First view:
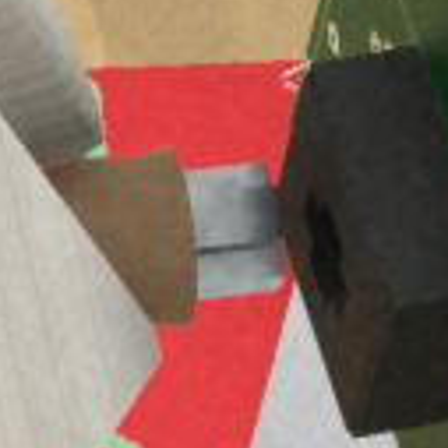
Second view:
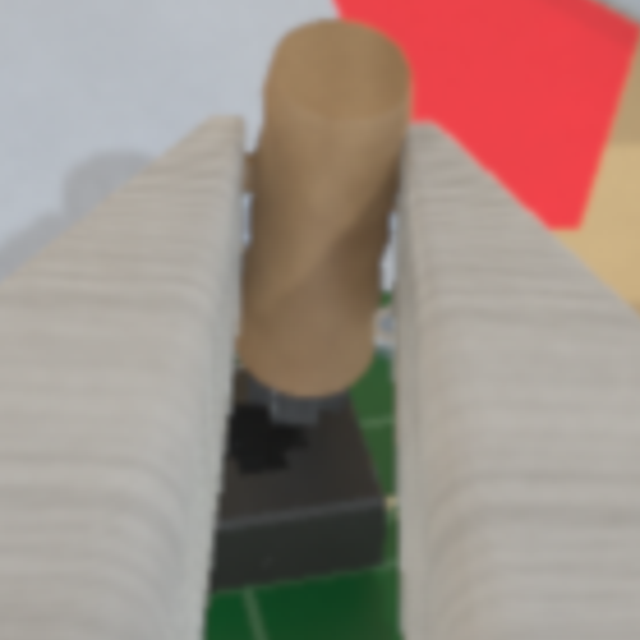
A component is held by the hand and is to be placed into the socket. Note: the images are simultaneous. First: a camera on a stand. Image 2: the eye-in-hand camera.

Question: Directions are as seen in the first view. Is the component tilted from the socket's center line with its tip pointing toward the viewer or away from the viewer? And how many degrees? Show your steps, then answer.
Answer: If it were straight, the component would be seen about 76° from end-on
It's seen about 81° from end-on
Its tail end leans 81 - 76 = 5° away from the viewer, so its tip points toward the viewer
Answer: toward, 5°
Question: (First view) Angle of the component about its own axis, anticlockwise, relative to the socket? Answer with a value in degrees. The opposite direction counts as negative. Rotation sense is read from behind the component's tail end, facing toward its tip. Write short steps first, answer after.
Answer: Across its tip, its midline runs from (264, 168) to (284, 283)
Matched to the socket, that would run from (262, 174) to (285, 277)
So it's rolled about 14° clockwise
Answer: -14
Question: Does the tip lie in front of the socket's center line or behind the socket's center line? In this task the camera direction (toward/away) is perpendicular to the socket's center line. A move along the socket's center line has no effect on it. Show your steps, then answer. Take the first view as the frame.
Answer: The first view: tip at (274, 225), socket at (325, 254)
The second view: tip at (295, 393), socket at (254, 437)
Let g be the gap along the axis, d the offset away from the first view's camera, and s the offset downward in the first view
s ≈ -2.0 mm
In the first view it looks 2.3 mm out along the axis: 0.97 g + 0.25 d = 2.3
In the second view it looks 2.9 mm out along the axis: 0.71 g + 0.68 d + 0.17 s = 2.9
Solving: g = 1.6 mm, d = 3.1 mm
Answer: behind
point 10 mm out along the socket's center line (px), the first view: (139, 288)
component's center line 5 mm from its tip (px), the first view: (180, 237)
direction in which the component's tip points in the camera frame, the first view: [0.99, -0.12, 0.00]
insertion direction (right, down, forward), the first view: [0.98, -0.17, 0.09]
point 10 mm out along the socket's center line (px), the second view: (257, 322)
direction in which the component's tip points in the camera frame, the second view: [-0.13, 0.86, 0.50]
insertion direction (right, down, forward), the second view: [-0.06, 0.82, 0.57]
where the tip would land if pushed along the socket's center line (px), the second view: (294, 411)
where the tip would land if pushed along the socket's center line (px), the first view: (304, 220)
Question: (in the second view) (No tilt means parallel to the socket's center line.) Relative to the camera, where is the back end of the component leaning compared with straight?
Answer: Away from the camera
